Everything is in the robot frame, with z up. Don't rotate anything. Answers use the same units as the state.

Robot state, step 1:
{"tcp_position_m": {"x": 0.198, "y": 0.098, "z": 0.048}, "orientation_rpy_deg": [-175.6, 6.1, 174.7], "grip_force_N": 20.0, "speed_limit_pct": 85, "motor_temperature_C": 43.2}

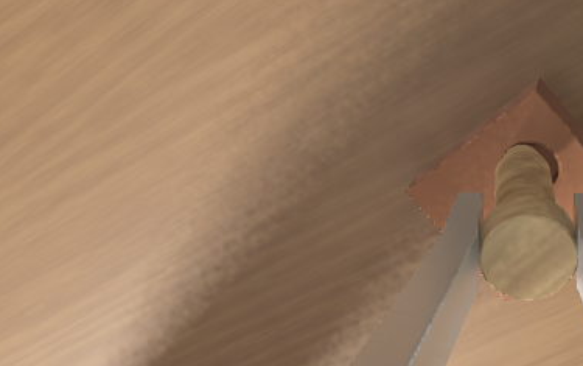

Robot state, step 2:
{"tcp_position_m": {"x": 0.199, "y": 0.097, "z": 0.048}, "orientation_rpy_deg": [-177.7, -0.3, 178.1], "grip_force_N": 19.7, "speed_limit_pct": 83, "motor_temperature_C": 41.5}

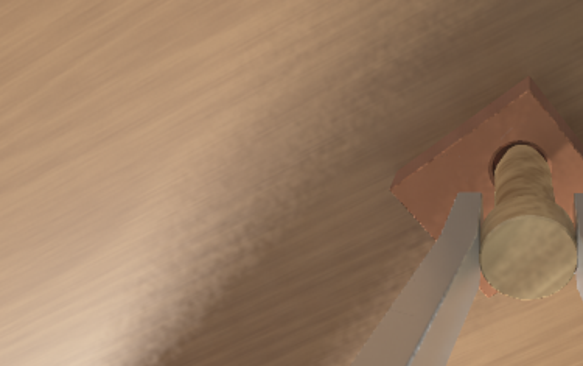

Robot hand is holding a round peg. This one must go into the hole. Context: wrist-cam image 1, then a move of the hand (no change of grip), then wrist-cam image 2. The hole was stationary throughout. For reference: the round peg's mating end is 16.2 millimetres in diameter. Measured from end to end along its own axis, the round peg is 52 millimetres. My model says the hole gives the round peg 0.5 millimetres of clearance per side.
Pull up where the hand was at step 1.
{"x": 0.198, "y": 0.098, "z": 0.048}
